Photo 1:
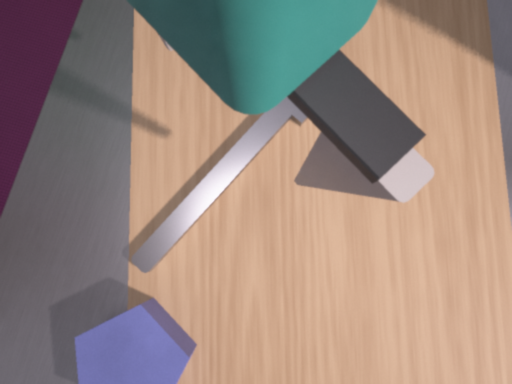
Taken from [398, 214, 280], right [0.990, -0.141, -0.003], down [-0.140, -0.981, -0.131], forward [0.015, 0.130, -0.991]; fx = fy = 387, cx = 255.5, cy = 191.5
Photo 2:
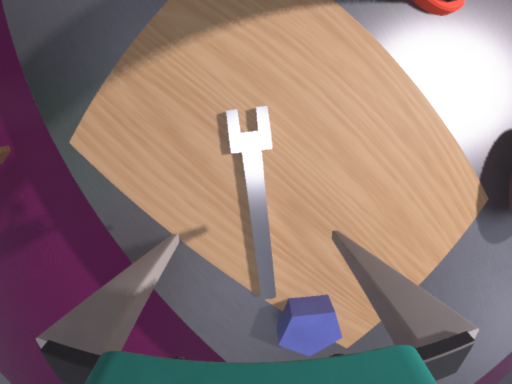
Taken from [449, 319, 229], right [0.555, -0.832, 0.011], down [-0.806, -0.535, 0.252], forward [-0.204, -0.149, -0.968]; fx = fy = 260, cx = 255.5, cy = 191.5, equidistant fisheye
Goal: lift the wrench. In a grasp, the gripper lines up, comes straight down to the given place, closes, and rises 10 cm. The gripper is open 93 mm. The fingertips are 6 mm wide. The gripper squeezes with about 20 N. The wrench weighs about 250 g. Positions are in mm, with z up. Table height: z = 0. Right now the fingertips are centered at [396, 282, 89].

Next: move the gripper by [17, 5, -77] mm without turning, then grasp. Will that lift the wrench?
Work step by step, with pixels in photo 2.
Open fingertips: [206, 182] and [313, 180]
Their height above the table: 12 mm
Way in: clear.
Between the pads: nothing. They close 3 mm short of it.
Answer: No.

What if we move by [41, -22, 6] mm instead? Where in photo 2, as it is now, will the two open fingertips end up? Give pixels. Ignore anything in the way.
[245, 206] and [399, 202]

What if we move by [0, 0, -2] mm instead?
[179, 236] and [331, 233]

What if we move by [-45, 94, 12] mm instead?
[38, 217] and [153, 220]

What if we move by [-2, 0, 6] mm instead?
[174, 244] and [332, 241]
